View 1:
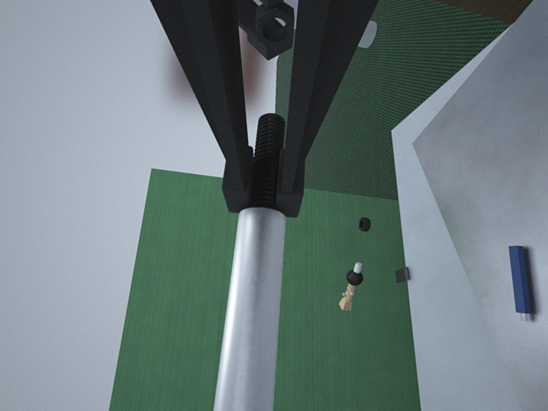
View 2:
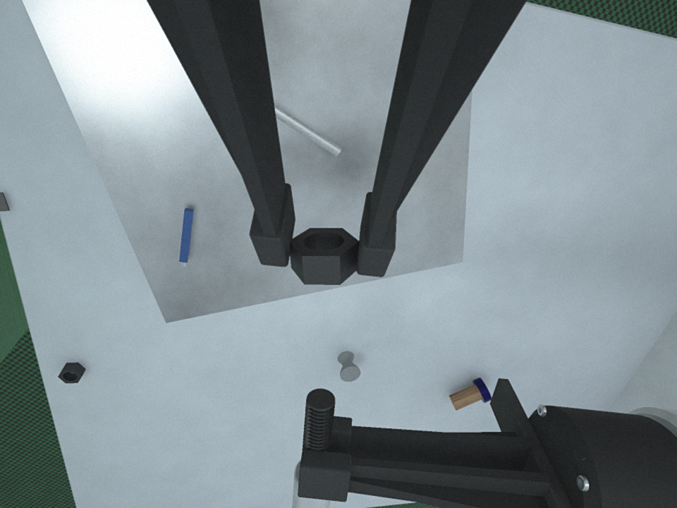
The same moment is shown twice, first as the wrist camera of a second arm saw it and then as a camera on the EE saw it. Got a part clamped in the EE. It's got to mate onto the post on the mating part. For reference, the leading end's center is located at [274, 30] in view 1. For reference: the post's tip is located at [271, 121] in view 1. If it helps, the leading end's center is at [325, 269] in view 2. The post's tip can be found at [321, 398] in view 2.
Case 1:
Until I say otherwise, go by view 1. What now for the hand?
Swing the part's rear end 4° right and 7° toward the camera, pivoting on its leading end. Move the part 3 mm right and 3 mm toward the camera. Then push it straight on.
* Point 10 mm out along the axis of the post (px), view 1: [273, 103]
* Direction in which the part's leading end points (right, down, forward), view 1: [0.01, 0.87, -0.49]
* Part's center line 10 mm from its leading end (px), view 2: [323, 241]
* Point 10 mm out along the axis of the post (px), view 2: [322, 378]
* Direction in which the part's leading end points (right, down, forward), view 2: [0.02, 0.88, 0.48]
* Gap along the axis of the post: 59 mm
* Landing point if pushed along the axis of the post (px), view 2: [313, 403]
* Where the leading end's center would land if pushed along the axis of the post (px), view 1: [264, 124]

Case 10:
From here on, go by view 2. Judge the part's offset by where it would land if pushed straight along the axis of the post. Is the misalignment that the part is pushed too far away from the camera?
No
